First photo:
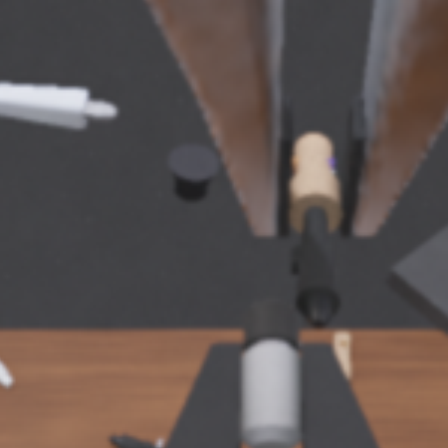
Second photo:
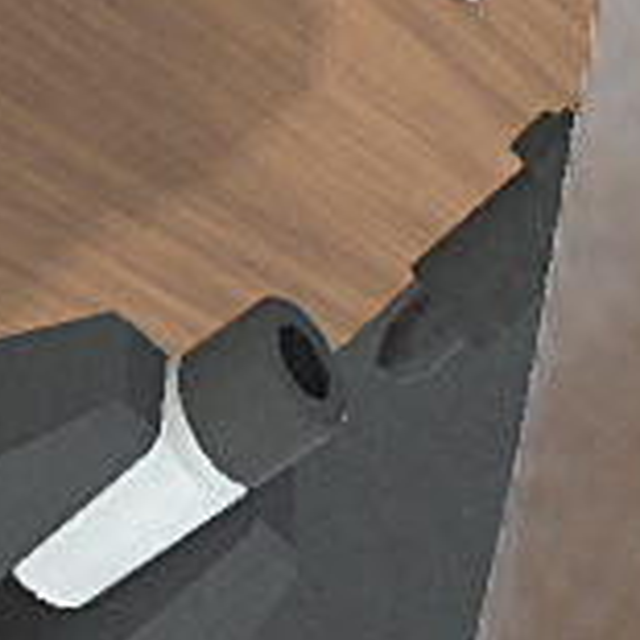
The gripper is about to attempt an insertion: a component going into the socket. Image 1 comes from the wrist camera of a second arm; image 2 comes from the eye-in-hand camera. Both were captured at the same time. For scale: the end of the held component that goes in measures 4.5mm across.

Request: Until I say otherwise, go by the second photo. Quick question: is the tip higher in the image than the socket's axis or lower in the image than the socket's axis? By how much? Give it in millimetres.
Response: Lower, 3.6 mm

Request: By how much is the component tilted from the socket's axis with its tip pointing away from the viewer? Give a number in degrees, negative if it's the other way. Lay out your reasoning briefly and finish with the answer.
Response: If it were straight, the component would be seen about 66° from end-on
It's seen about 82° from end-on
Its rear end leans 82 - 66 = 16° away from the viewer, so its tip points toward the viewer
=> -16

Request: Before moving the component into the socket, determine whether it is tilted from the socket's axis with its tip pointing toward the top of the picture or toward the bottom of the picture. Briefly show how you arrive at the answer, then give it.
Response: Tip at (386, 370)
10 mm back along its center line: (489, 268)
If it were straight, that would be at (498, 294)
The difference has a component of 26.2 px toward the top of the picture
At about 14.88 px/mm, that's 26.2 / 14.88 = 1.8 mm
Its rear end leans asin(1.8 / 10) = 10° that way, so its tip points toward the bottom of the picture
=> Down

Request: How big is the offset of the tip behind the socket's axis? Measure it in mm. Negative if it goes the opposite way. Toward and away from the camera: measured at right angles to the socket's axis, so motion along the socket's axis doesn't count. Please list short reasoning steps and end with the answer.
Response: The second photo: tip at (386, 370), socket at (304, 360)
The first photo: tip at (318, 325), socket at (271, 314)
Let g be the gap along the axis, d the offset away from the second photo's camera, and s the offset downward in the second photo
s ≈ 3.6 mm
In the second photo it looks 4.5 mm out along the axis: 0.9 g + 0.44 d - 0.01 s = 4.5
In the first photo it looks -1.9 mm out along the axis: 0.85 g - 0.41 d + 0.32 s = -1.9
Solving: g = 0.7 mm, d = 8.9 mm
=> 8.9
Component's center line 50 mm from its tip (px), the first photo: (314, 178)
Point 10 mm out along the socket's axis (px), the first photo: (271, 265)
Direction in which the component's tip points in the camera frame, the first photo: [-0.03, 0.56, -0.83]
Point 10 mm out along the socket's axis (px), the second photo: (422, 278)
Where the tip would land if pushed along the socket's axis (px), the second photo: (378, 376)
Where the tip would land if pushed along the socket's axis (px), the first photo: (318, 328)
